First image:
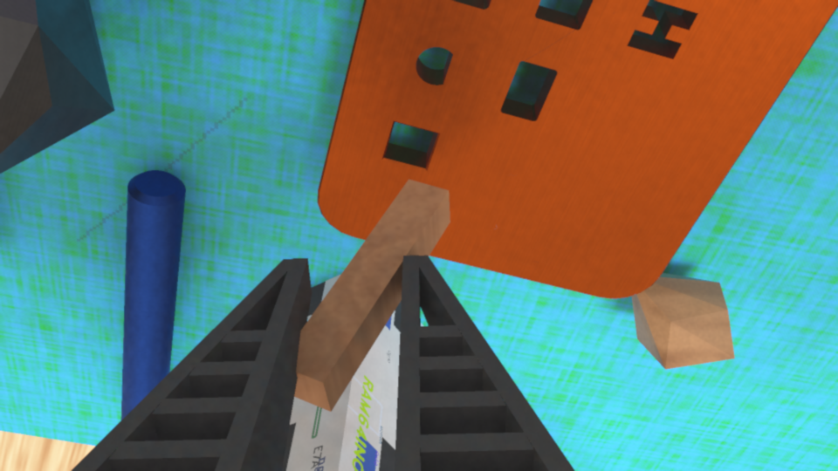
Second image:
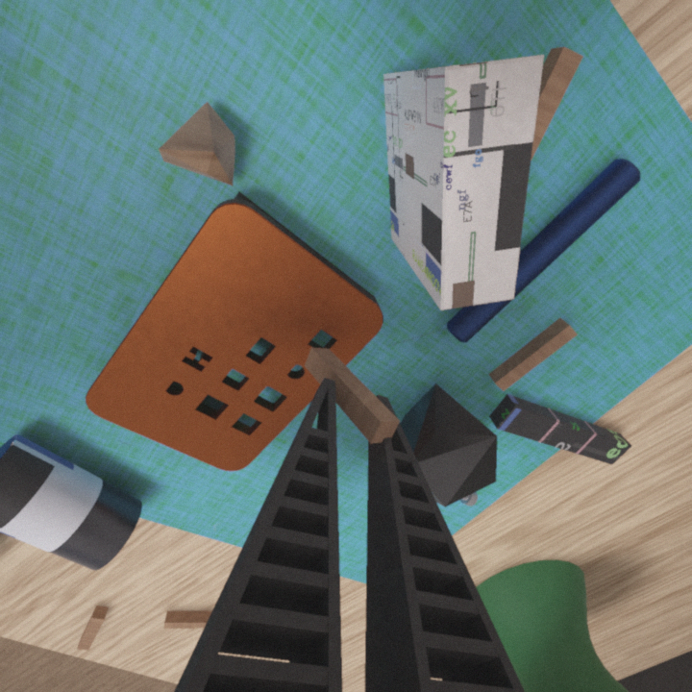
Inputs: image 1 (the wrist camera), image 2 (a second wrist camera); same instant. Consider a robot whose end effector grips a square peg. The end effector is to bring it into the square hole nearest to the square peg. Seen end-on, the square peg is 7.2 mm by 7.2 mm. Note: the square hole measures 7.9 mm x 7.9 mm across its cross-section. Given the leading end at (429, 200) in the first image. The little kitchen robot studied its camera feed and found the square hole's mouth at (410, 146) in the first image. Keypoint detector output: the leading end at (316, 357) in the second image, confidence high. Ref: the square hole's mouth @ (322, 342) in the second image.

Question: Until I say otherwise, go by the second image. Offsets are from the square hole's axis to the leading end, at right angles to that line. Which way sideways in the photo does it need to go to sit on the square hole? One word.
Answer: right
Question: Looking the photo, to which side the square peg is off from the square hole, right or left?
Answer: Left
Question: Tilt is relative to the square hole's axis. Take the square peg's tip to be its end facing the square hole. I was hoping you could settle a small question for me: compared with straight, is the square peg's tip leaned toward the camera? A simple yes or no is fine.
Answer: Yes
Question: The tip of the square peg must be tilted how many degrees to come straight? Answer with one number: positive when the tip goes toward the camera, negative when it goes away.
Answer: -5°
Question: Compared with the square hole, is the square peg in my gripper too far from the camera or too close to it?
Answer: It's too close to the camera.
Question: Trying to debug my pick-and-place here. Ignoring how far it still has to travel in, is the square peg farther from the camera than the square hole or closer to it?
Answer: Closer
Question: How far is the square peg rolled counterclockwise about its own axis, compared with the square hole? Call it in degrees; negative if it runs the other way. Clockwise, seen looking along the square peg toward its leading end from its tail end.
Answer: 17
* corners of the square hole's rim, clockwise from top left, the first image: (394, 122), (438, 134), (425, 169), (383, 158)
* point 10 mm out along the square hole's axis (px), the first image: (407, 179)
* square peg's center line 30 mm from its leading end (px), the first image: (339, 336)
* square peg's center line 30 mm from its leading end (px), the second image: (366, 411)
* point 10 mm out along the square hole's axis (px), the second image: (324, 357)
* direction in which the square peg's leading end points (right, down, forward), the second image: [-0.52, -0.49, 0.70]
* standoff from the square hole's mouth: 13.9 mm
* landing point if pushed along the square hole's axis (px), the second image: (314, 336)
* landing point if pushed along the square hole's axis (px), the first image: (432, 154)
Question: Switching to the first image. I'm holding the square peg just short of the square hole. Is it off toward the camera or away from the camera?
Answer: It's off away from the camera.
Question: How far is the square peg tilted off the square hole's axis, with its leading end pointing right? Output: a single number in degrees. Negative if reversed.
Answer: 23
